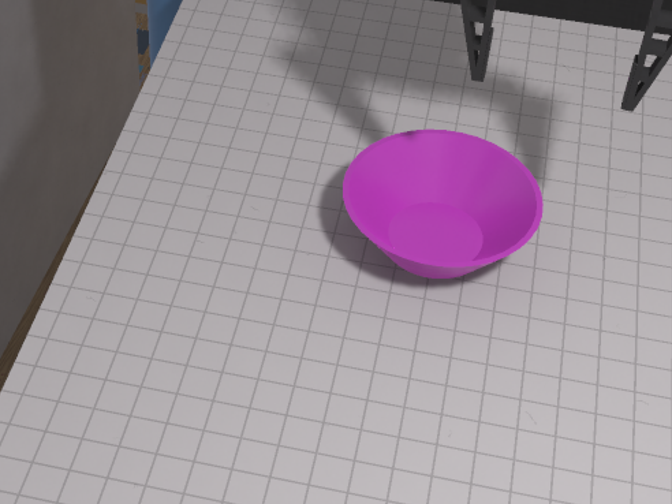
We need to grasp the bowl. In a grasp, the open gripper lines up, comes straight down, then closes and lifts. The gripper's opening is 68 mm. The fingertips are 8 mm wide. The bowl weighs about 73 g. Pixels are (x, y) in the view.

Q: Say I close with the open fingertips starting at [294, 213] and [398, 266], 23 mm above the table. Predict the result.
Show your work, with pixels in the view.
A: Way in: a finger hits the bowl at [400, 251].
Answer: A finger hits the bowl on the way in.
